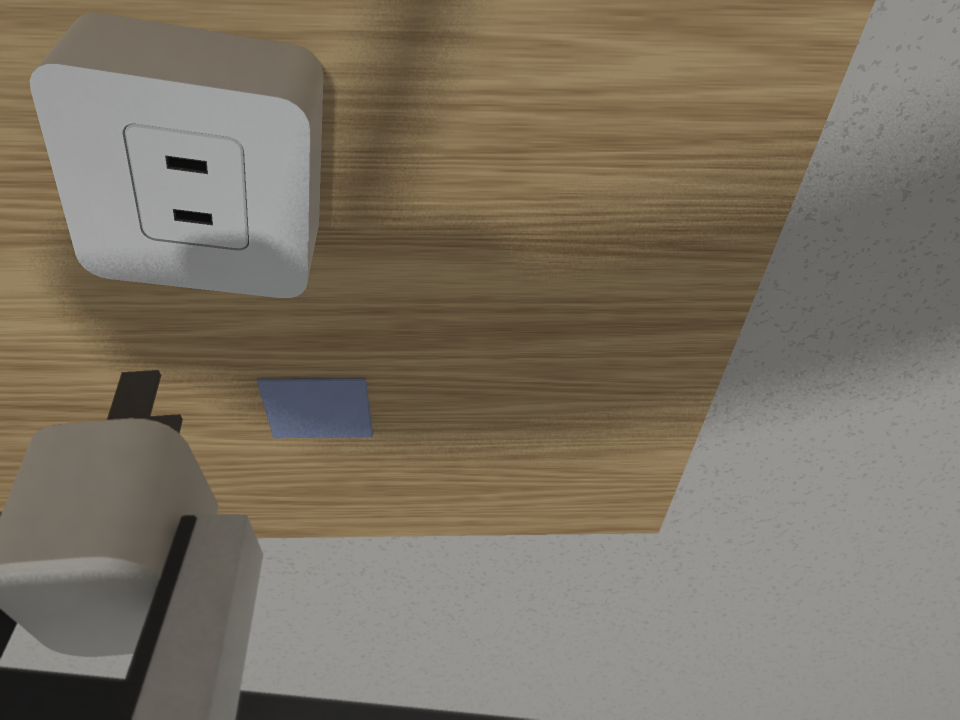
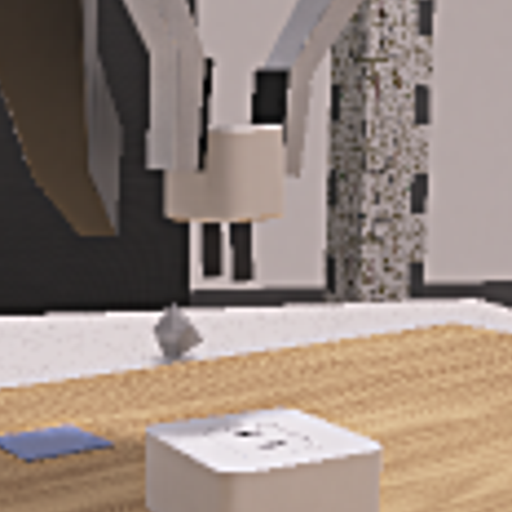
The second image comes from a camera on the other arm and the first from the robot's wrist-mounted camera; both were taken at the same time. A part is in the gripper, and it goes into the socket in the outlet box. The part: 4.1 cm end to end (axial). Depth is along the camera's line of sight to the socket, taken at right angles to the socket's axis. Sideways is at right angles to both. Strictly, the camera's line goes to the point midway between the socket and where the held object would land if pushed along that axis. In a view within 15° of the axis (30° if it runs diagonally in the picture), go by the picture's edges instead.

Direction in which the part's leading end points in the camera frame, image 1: [-0.09, -0.74, 0.66]
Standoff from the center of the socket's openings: 41 mm
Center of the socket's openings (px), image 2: [259, 439]
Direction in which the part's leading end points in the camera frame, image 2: [0.02, 0.98, 0.17]
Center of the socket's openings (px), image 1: [190, 191]
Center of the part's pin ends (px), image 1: [154, 395]
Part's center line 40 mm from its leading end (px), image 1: [96, 607]
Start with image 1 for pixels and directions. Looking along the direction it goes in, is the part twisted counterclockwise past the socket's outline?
Yes.
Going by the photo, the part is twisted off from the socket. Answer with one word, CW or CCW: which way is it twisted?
CCW
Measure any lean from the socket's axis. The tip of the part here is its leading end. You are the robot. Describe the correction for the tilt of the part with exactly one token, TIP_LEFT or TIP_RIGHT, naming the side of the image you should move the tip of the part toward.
TIP_RIGHT
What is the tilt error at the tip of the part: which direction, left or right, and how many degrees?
Left, 3.4°
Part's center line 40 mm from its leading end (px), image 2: [222, 131]
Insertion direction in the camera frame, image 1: [-0.03, -0.73, 0.68]
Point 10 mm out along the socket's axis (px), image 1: [177, 221]
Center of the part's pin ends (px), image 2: [227, 279]
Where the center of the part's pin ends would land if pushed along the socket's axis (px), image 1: [204, 253]
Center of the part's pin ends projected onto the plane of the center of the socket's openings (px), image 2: [226, 426]
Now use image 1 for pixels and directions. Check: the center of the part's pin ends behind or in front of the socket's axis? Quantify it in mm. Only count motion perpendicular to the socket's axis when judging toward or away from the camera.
Behind, 14 mm
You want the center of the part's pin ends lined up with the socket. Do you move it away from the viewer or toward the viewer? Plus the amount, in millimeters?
Toward, 14 mm
